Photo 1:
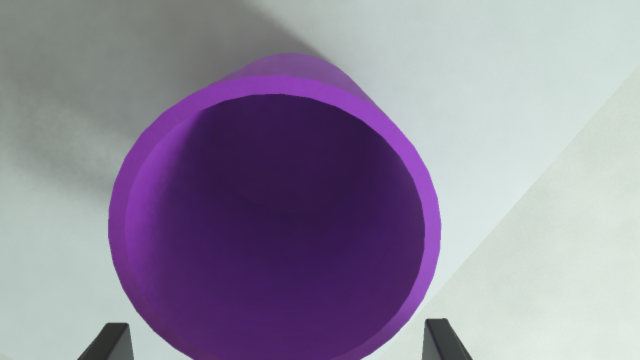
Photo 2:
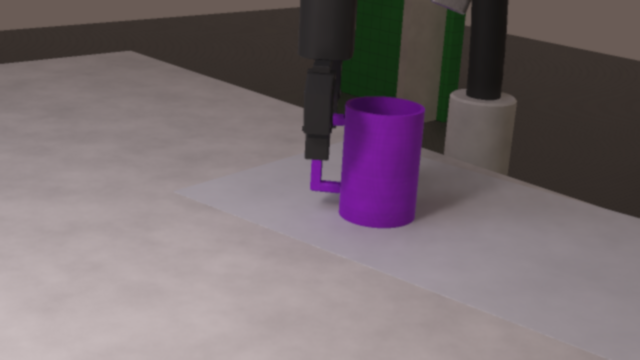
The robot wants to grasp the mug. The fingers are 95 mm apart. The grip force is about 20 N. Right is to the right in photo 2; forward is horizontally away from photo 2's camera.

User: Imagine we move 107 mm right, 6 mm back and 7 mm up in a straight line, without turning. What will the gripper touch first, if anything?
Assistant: Nothing
